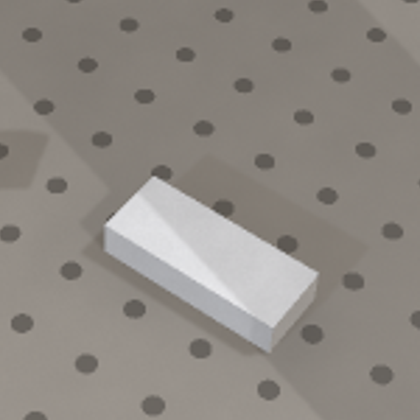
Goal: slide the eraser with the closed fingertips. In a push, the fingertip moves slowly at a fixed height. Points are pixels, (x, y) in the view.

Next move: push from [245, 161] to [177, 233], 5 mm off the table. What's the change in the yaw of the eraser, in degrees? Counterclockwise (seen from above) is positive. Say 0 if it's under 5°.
30
